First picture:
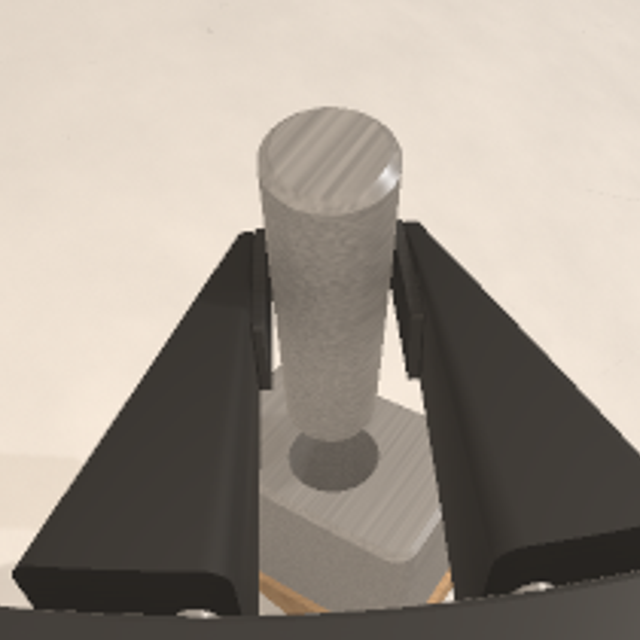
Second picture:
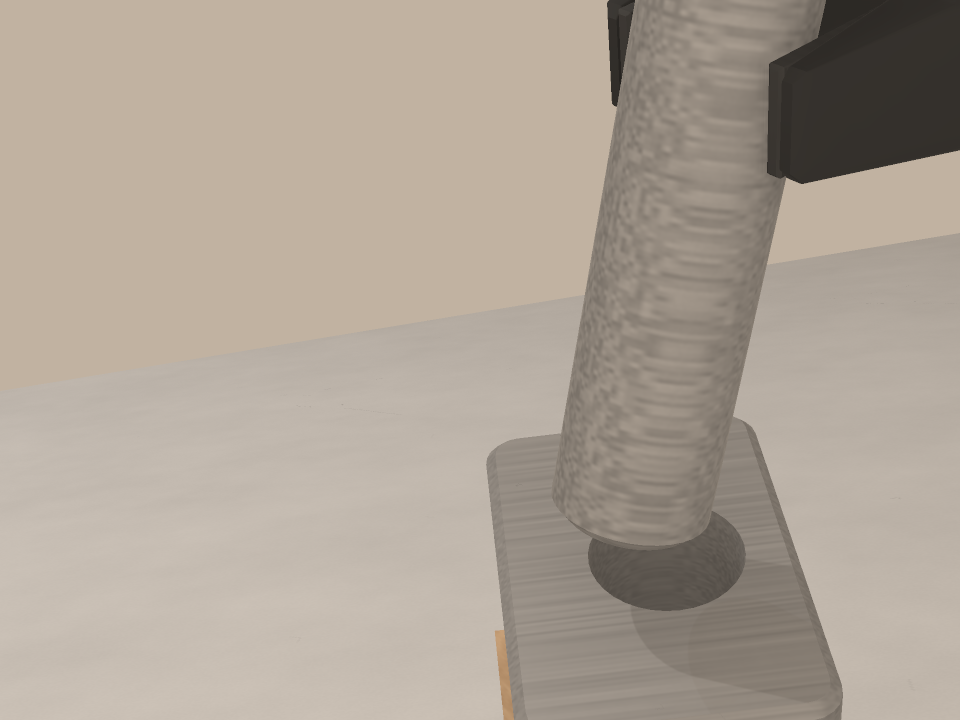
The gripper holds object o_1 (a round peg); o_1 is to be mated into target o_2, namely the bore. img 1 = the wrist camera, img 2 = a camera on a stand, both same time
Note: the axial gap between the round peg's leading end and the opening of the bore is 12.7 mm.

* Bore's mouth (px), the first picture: (333, 455)
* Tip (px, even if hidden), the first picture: (331, 403)
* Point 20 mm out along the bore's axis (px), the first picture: (331, 405)
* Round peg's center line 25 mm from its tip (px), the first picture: (331, 358)
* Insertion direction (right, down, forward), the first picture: [0.09, 0.85, 0.52]
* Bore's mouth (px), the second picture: (666, 553)
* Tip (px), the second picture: (628, 514)
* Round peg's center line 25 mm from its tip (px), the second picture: (659, 356)
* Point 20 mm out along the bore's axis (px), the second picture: (663, 451)
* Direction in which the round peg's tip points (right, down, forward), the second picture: [-0.13, 0.90, 0.41]
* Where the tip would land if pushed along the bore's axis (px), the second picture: (631, 578)
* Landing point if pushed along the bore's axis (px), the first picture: (332, 434)
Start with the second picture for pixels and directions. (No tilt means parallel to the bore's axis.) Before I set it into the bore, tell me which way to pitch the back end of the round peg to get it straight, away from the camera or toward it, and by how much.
Toward the camera by 13°
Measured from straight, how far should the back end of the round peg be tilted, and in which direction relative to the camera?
13°, toward the camera
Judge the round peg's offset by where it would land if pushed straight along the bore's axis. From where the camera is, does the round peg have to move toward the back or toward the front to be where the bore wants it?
back
